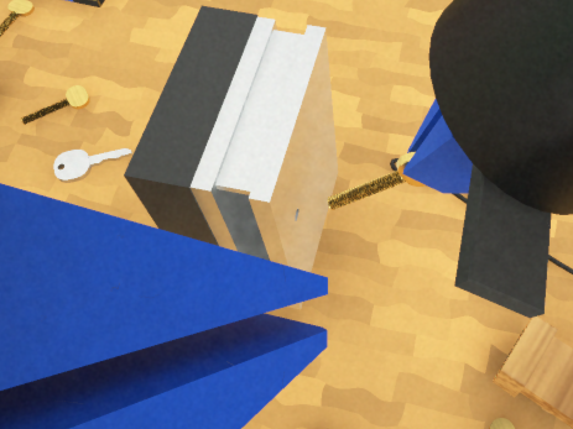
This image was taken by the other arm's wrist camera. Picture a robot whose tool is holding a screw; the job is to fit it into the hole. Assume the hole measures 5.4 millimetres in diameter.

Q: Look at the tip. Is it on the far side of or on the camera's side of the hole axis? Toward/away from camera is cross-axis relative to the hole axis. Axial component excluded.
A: camera's side
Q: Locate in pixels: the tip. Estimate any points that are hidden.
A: [330, 203]
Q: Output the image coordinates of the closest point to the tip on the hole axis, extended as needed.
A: [339, 222]
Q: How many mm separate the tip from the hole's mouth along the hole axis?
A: 17.3 mm
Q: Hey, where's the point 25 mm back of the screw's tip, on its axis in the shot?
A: [393, 179]
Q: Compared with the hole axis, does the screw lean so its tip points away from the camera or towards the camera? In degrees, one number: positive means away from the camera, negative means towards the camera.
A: 20
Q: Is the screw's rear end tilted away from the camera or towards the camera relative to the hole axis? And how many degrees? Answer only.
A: towards, 20°
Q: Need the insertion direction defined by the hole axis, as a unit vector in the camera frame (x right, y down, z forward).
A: [-0.98, -0.18, 0.09]
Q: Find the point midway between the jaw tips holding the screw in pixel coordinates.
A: [424, 172]
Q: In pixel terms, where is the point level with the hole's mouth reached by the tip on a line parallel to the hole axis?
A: [282, 194]
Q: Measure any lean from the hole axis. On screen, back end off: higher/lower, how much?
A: Higher, 28°
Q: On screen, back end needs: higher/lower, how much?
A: Lower, 28°
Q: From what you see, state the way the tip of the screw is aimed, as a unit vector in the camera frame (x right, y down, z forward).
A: [-0.87, 0.35, 0.34]
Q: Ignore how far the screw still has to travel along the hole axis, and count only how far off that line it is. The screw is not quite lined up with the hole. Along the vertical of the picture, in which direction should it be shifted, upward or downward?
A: Downward
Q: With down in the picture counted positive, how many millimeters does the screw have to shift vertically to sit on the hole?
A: 6.5 mm
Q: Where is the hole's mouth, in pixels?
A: [296, 214]
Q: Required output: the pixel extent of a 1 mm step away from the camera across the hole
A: 0.5
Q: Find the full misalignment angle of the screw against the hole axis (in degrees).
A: 34°
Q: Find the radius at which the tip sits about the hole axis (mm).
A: 31.8 mm
